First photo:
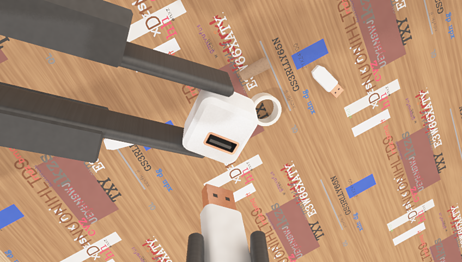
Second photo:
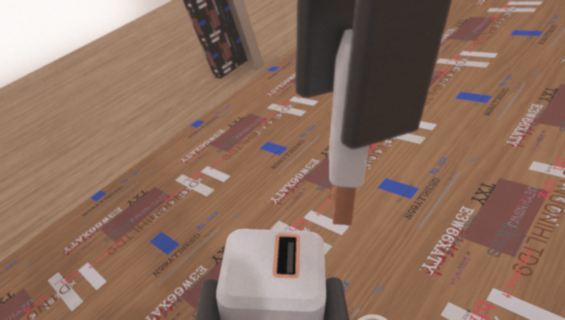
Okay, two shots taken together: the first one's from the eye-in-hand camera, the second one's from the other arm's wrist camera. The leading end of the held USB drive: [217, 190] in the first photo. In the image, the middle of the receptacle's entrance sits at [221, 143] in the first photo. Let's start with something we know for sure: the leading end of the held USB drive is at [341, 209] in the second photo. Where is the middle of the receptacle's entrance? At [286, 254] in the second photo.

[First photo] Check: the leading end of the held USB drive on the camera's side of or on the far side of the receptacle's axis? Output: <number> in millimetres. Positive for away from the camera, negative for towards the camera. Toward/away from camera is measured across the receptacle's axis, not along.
+13
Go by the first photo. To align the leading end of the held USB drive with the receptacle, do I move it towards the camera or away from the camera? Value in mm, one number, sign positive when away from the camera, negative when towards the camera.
-13
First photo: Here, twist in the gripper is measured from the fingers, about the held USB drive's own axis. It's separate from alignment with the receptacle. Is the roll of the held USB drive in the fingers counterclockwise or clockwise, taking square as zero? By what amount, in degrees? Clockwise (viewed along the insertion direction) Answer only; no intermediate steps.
clockwise, 29°
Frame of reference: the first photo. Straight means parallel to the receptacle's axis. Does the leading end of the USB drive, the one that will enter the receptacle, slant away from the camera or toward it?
toward
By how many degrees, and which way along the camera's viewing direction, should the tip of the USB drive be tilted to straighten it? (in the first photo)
2° away from the camera
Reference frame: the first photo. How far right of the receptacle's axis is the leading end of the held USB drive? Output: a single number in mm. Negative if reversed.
-2
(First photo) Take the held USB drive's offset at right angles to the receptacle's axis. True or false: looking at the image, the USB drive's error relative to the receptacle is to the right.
False
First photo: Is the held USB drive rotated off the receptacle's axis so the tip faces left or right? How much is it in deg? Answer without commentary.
left, 5°
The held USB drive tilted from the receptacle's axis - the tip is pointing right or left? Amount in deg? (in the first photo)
left, 5°
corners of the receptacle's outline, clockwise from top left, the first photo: [210, 133], [237, 144], [232, 153], [205, 142]
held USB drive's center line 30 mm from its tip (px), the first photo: [227, 255]
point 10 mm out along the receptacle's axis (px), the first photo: [222, 157]
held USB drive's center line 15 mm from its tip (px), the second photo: [346, 157]
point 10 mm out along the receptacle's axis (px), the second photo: [287, 228]
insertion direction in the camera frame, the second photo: [0.00, 0.78, 0.63]
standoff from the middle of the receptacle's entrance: 13 mm
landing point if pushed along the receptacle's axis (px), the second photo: [336, 244]
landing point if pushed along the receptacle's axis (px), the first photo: [216, 169]
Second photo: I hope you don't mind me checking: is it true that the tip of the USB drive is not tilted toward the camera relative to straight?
No
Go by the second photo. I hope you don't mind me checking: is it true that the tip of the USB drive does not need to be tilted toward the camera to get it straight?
Yes
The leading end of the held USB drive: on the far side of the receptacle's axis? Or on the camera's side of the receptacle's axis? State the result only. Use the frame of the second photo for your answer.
far side
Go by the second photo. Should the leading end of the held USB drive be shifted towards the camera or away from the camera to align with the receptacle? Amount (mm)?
towards, 5 mm
